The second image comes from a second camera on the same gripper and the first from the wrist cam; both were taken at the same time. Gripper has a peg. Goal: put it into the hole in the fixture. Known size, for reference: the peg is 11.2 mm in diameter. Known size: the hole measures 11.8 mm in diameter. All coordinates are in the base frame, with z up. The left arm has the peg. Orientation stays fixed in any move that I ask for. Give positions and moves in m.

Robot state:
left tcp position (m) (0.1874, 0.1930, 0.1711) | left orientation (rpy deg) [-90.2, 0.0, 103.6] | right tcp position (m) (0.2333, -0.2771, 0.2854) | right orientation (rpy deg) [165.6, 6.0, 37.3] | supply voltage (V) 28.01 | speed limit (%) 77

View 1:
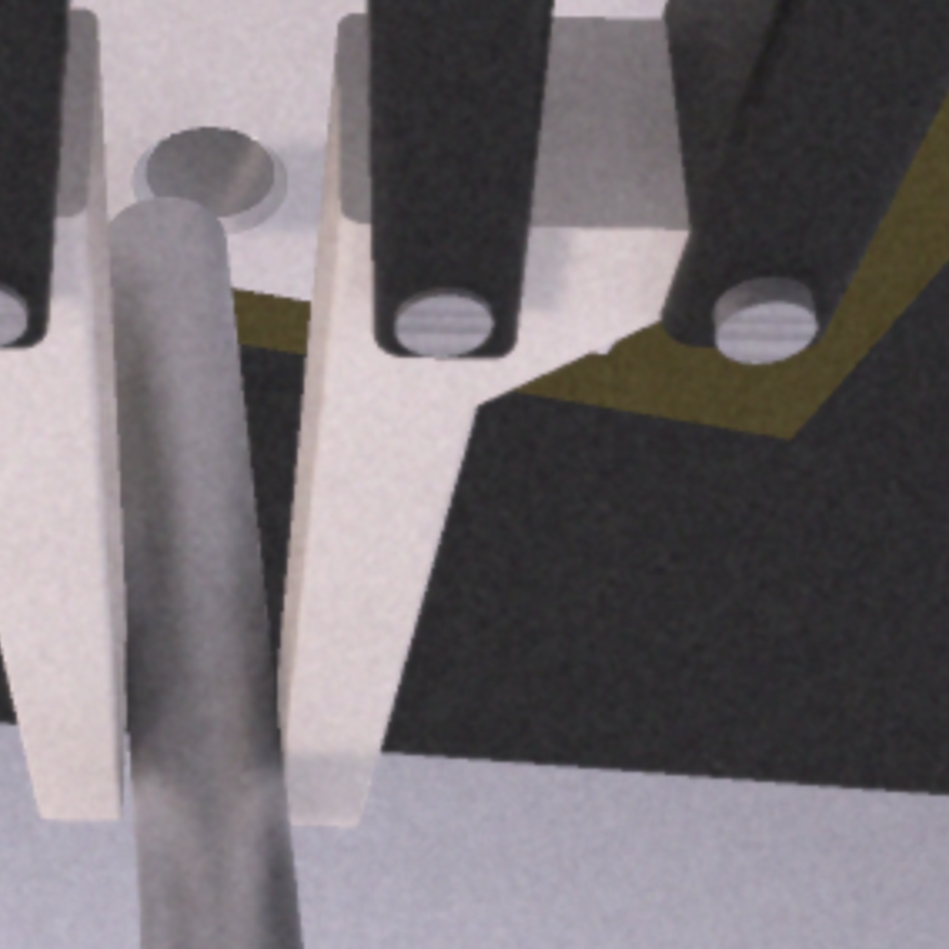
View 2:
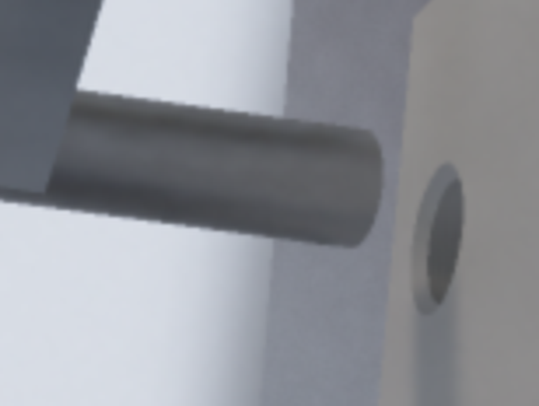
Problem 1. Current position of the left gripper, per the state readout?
(0.1874, 0.1930, 0.1711)
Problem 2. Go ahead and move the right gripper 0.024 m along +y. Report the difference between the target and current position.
(0.0000, 0.0240, 0.0000)
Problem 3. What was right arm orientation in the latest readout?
[165.6, 6.0, 37.3]
